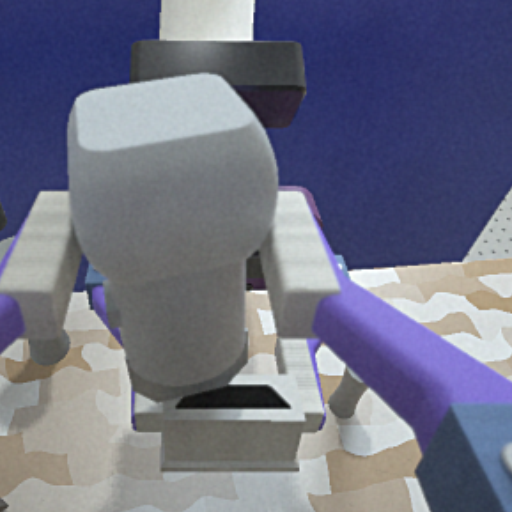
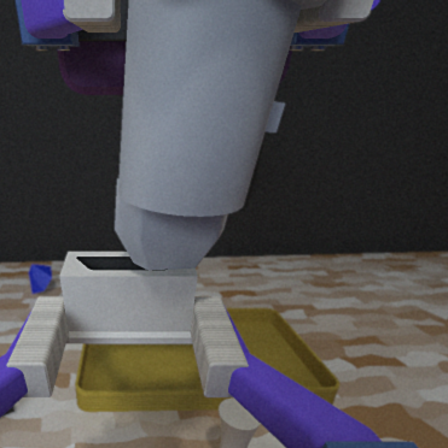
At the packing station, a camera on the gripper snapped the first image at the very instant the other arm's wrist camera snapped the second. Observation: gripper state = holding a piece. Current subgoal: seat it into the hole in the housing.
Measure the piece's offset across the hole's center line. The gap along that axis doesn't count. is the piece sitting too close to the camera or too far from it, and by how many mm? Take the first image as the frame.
too far from the camera, 1.2 mm
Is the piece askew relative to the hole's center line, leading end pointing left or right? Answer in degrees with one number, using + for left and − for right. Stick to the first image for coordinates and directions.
-5
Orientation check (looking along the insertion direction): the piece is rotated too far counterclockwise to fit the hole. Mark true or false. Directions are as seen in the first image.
True
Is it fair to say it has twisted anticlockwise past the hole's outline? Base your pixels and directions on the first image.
Yes
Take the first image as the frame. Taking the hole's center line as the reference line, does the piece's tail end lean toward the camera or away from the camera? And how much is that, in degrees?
Toward, 1°
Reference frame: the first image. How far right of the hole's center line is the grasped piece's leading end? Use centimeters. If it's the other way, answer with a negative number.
-1.30
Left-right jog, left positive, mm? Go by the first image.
-13.0 mm
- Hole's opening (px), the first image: (232, 396)
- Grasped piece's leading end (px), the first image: (190, 386)
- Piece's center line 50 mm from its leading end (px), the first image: (177, 267)
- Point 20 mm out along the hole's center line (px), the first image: (236, 354)
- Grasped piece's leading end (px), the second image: (169, 264)
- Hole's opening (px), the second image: (129, 263)
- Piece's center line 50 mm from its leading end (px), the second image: (202, 71)
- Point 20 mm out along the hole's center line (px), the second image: (128, 202)
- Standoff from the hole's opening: 0.10 cm
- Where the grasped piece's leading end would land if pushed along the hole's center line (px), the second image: (169, 267)
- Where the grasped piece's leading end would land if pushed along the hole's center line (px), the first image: (190, 388)
